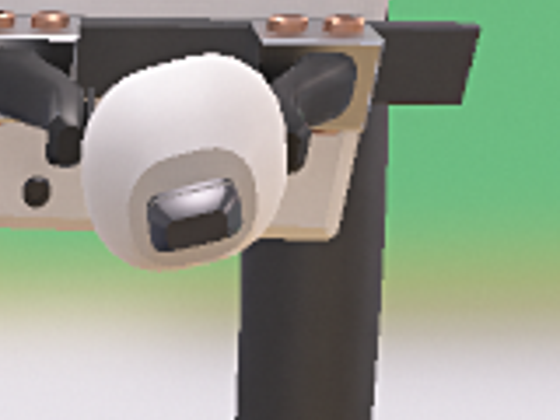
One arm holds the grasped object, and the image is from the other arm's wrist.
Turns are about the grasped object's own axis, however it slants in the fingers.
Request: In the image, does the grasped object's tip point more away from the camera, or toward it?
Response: Toward
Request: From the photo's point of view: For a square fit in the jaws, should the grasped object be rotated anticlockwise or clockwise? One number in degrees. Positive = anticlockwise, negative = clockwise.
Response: -16
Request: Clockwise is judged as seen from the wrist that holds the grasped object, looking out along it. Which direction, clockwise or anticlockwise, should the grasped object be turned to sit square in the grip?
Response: Anticlockwise
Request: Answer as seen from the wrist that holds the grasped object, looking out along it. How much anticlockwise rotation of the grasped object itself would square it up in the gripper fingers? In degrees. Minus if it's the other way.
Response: 16
